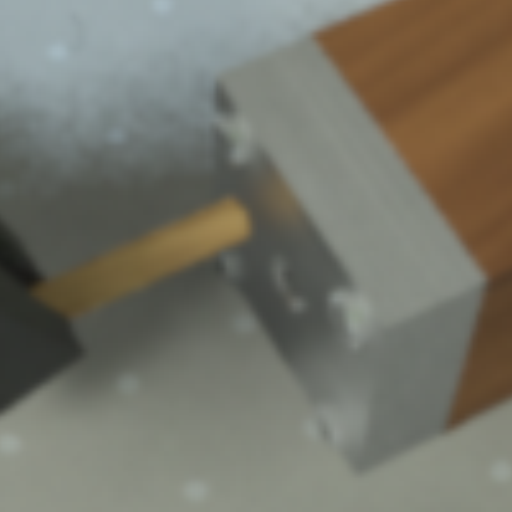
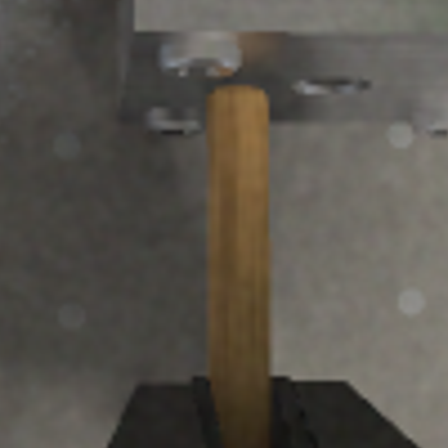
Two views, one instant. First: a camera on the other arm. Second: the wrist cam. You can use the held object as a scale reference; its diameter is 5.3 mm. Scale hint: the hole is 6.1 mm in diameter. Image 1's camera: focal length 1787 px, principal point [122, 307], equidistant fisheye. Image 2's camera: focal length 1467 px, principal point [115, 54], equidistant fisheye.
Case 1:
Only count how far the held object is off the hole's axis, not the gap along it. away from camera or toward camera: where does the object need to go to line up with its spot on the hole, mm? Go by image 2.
away from camera, 4.9 mm
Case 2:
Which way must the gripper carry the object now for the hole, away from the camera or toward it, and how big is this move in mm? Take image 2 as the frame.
Away from the camera, 4.9 mm.
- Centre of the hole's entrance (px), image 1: [288, 285]
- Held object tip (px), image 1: [243, 216]
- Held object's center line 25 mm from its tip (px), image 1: [56, 301]
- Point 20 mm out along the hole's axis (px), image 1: [139, 354]
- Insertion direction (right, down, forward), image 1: [0.89, -0.41, 0.20]
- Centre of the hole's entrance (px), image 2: [332, 86]
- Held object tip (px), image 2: [237, 90]
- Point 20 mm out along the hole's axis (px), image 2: [337, 307]
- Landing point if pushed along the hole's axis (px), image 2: [236, 76]
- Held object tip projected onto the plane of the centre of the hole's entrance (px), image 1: [251, 212]
